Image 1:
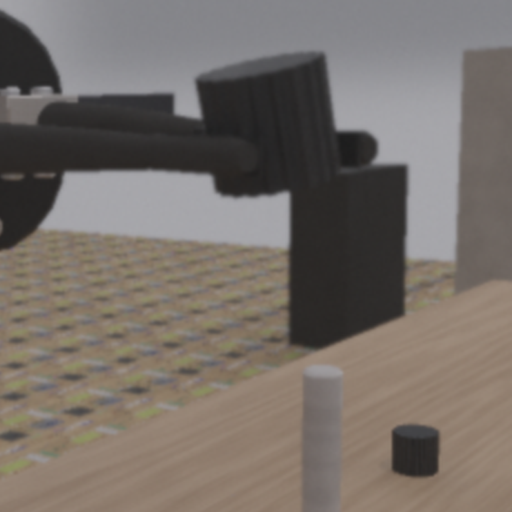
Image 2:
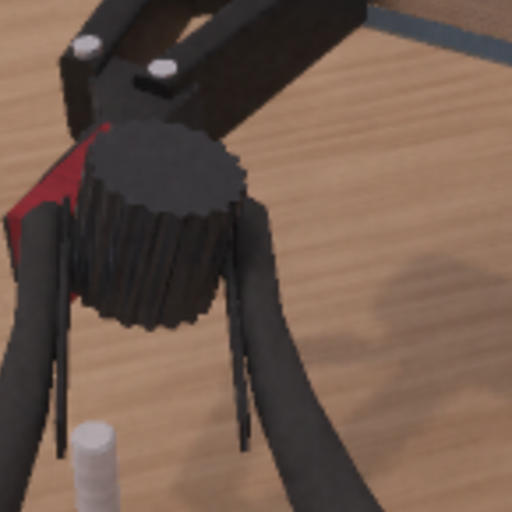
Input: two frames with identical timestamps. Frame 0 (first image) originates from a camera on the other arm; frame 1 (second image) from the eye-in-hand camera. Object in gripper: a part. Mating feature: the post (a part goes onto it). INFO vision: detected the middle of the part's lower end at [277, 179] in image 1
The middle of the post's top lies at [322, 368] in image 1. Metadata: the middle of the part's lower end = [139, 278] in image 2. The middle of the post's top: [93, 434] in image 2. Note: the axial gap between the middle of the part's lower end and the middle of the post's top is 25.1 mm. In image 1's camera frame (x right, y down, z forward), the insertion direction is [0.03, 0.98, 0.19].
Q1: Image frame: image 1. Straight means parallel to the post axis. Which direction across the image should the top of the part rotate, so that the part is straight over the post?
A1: Right
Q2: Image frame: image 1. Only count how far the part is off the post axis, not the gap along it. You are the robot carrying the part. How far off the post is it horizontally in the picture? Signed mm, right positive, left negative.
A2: -5.9 mm
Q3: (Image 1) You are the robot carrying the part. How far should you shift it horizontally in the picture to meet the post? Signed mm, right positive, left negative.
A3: +5.9 mm
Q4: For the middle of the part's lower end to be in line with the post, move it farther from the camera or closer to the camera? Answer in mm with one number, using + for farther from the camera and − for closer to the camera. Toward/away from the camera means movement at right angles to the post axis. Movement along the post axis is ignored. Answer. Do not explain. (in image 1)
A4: 2.5
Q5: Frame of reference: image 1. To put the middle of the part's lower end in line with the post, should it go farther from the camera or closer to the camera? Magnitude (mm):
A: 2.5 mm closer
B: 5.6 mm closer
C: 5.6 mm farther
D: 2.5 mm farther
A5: D
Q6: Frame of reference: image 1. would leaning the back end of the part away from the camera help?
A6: yes
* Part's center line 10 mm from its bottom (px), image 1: [264, 101]
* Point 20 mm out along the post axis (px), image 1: [324, 217]
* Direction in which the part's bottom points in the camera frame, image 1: [0.20, 0.93, 0.31]
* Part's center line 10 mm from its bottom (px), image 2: [158, 201]
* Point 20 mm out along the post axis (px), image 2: [83, 303]
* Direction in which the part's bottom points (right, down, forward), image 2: [-0.18, 0.78, 0.61]
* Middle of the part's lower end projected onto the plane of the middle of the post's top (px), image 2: [146, 447]
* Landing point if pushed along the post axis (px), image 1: [276, 373]
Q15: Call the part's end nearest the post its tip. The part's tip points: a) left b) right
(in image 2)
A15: a
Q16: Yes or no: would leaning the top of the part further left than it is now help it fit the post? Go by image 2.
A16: yes
